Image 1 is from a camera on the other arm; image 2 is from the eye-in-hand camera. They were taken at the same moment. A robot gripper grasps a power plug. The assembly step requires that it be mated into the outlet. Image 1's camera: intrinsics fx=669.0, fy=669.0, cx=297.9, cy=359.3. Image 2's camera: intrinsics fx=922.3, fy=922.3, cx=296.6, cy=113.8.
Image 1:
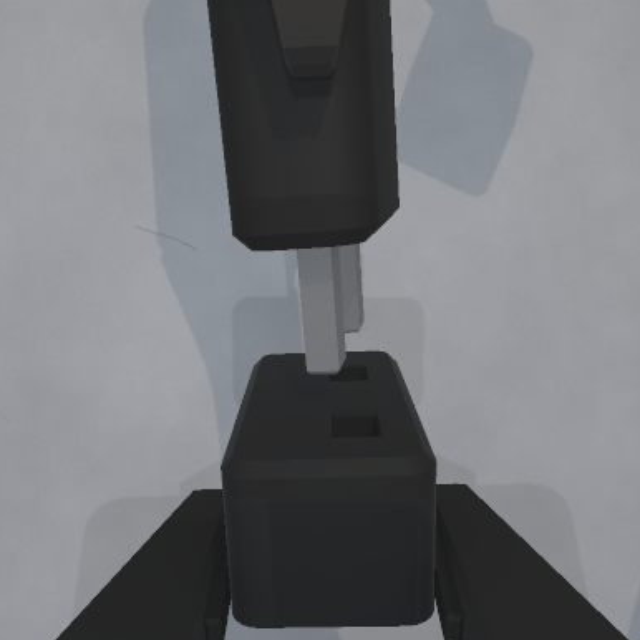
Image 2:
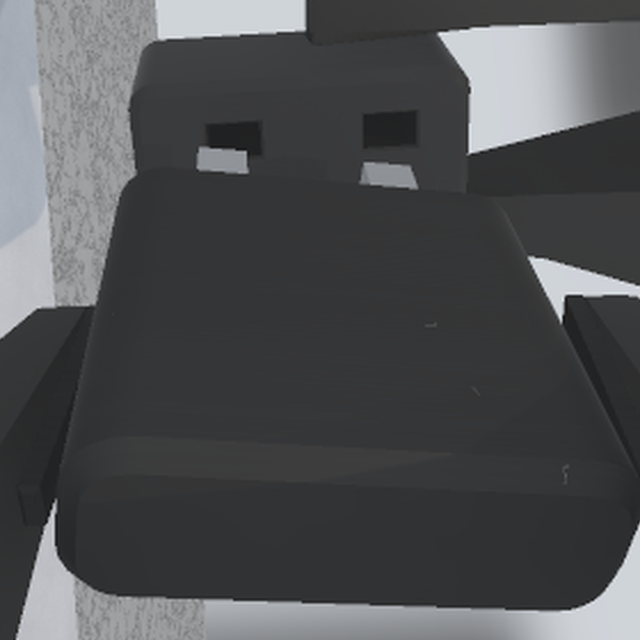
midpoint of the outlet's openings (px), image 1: (351, 395)
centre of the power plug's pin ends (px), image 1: (339, 346)
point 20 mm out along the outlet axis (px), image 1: (348, 253)
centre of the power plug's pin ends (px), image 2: (303, 167)
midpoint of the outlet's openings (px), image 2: (312, 136)
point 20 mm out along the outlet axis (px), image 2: (328, 204)
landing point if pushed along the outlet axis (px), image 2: (299, 146)
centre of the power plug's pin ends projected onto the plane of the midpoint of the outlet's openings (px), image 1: (340, 391)
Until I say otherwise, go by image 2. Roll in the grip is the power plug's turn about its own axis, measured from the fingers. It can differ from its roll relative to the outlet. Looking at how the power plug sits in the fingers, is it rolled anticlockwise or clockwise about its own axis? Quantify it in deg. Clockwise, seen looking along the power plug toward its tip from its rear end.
clockwise, 10°
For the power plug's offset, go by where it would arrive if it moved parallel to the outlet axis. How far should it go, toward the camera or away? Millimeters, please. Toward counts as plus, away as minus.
+1 mm
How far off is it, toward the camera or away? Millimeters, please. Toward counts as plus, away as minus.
-1 mm
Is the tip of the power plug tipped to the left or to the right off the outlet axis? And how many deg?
right, 1°
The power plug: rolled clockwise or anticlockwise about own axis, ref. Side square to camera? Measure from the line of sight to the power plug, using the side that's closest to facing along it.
clockwise
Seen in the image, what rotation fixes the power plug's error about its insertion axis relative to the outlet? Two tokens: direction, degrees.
anticlockwise 10
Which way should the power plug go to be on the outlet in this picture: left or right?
right
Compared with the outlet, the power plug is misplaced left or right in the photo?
Left
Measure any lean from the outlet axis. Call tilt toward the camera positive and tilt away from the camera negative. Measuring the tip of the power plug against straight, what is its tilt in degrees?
+2°
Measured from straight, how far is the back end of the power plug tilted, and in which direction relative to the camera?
2°, away from the camera
